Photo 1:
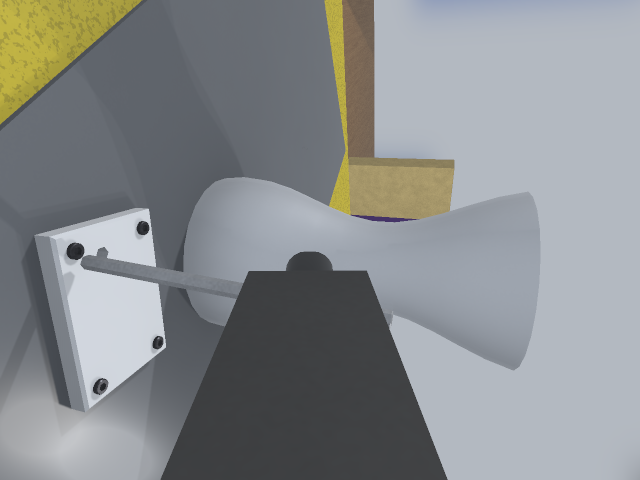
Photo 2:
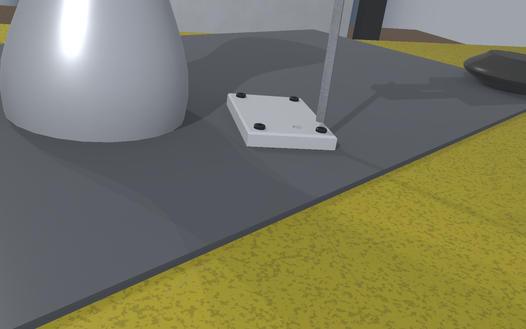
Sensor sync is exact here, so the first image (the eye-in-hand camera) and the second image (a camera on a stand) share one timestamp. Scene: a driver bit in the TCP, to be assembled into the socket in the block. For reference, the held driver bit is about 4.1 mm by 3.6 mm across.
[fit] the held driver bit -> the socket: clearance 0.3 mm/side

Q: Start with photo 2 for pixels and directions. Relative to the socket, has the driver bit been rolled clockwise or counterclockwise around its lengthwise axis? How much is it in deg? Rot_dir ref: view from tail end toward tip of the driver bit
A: 0 degrees

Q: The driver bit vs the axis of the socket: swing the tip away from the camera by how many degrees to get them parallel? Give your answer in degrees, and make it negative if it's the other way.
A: 3

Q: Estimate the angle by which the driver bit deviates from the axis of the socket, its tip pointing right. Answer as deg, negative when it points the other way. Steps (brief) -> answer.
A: Tip at (320, 121)
30 mm back along its center line: (331, 49)
If it were straight, that would be at (333, 50)
The difference has a component of 1.5 px left
At about 2.51 px/mm, that's 1.5 / 2.51 = 0.6 mm
Its tail end leans asin(0.6 / 30) = 1° that way, so its tip points right
Final answer: 1

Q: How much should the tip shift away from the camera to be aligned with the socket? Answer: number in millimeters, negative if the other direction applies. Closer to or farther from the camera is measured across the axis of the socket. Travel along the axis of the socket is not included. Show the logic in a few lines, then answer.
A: Photo 2: tip at (320, 121), socket at (297, 127)
Photo 1: tip at (85, 261), socket at (102, 254)
Let g be the gap along the axis, d the offset away from photo 2's camera, and s the offset to the right in photo 2
s ≈ 8.8 mm
In photo 2 it looks 3.8 mm out along the axis: 0.95 g + 0.31 d - 0.01 s = 3.8
In photo 1 it looks 2.6 mm across the axis (down is positive): 1.0 d + 0.05 s = 2.6
Solving: g = 3.4 mm, d = 2.2 mm
Final answer: -2.2

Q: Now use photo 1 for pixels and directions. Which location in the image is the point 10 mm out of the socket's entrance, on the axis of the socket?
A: (130, 257)

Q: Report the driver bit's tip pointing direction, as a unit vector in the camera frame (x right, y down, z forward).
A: [-0.96, -0.14, 0.25]

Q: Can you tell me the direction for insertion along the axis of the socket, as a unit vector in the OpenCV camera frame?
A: [-0.96, -0.09, 0.27]

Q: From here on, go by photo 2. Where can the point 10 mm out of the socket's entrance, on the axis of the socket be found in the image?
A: (301, 104)

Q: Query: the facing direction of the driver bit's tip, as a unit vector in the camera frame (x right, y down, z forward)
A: [-0.12, 0.94, 0.33]

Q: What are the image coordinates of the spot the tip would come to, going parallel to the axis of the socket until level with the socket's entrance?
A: (318, 129)

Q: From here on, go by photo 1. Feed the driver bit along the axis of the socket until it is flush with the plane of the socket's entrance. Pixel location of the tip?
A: (76, 260)
